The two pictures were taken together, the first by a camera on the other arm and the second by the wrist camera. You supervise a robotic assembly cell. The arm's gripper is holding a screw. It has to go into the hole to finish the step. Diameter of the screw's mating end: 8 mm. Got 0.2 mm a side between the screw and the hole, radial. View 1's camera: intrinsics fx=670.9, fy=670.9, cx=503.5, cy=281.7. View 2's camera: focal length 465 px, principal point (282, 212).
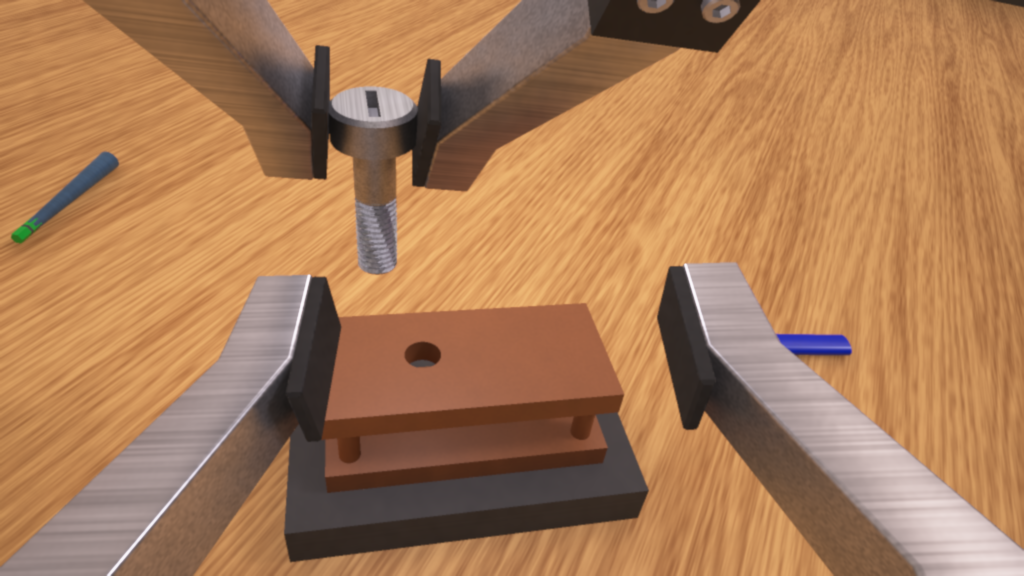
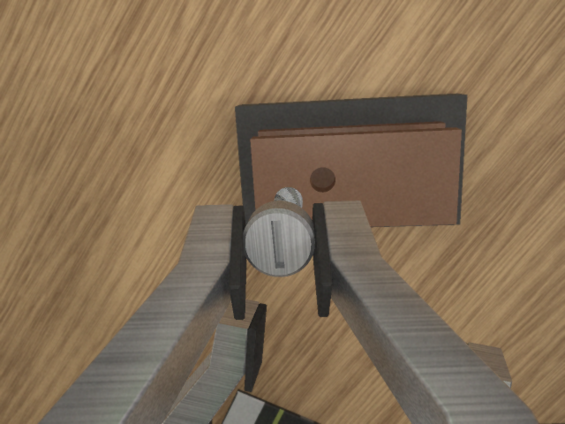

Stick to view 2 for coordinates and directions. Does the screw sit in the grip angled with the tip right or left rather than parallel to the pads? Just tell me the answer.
right
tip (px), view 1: (377, 263)
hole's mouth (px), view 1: (422, 354)
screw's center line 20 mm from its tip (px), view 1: (375, 178)
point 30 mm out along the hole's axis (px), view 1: (425, 251)
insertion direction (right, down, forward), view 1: [-0.09, 0.77, 0.63]
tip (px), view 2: (288, 200)
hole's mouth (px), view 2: (322, 179)
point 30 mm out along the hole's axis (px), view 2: (323, 204)
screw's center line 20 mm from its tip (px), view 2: (283, 222)
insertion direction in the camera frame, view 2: [0.08, -0.29, 0.96]
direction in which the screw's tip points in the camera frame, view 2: [0.08, -0.29, 0.96]
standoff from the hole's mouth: 26.8 mm
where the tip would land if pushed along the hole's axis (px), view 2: (293, 179)
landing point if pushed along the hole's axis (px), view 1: (380, 355)
